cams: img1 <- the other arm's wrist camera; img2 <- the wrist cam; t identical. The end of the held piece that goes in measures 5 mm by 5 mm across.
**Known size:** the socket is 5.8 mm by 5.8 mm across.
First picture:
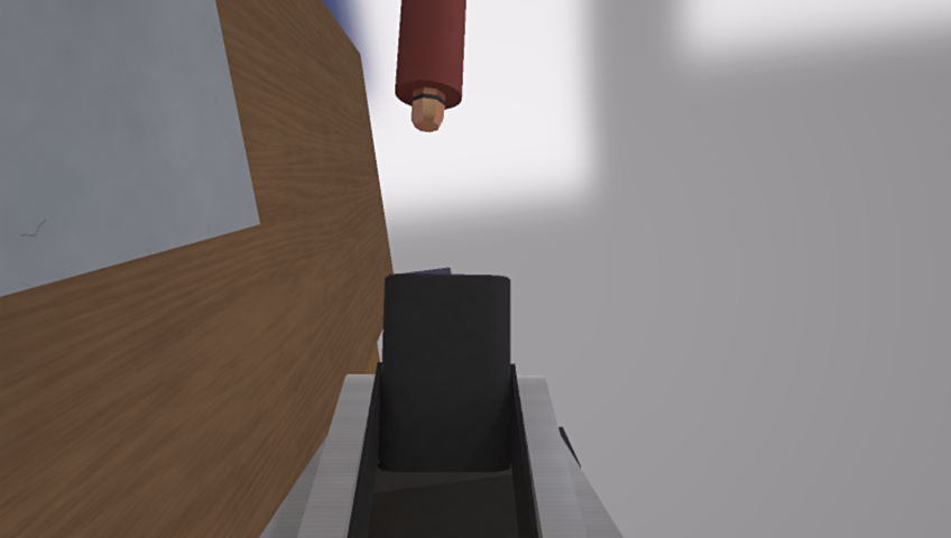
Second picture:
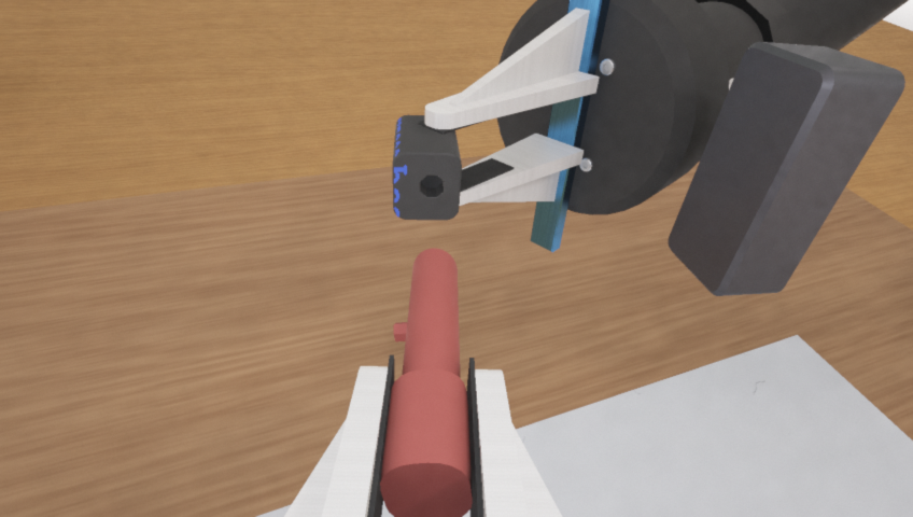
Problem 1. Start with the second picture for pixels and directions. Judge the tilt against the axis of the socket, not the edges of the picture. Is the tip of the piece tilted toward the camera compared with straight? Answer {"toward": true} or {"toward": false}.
{"toward": false}
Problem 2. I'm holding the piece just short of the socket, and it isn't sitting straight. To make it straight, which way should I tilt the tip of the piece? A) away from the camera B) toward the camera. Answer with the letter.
B
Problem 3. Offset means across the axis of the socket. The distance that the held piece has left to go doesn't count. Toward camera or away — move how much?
4 mm toward the camera.
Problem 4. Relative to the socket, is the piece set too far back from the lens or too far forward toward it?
Too far back from the lens, 4 mm.
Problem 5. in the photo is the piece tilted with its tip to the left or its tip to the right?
right
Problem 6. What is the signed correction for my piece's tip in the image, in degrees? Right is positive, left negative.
-3°
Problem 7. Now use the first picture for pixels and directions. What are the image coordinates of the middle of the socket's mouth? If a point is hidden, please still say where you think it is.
(451, 280)
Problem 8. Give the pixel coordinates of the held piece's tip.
(426, 126)
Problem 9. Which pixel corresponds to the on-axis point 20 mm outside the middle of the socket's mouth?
(453, 153)
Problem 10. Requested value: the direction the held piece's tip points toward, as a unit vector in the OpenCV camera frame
[-0.04, 0.98, -0.19]
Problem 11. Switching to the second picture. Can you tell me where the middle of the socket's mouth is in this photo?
(432, 186)
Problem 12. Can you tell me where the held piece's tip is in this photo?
(435, 256)
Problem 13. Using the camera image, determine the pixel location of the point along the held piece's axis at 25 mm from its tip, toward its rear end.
(432, 336)
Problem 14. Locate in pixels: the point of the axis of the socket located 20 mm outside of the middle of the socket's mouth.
(434, 229)
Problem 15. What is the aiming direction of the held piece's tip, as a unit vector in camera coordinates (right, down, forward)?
[-0.01, -0.55, 0.83]
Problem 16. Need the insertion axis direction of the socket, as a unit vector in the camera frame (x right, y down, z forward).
[-0.06, -0.58, 0.82]
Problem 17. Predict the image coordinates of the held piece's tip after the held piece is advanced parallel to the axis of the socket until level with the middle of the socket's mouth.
(432, 202)
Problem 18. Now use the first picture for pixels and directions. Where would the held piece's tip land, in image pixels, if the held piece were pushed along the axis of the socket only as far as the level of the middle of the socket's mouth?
(423, 279)
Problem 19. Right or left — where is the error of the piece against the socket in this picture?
Left
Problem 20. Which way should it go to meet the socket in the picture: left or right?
Right
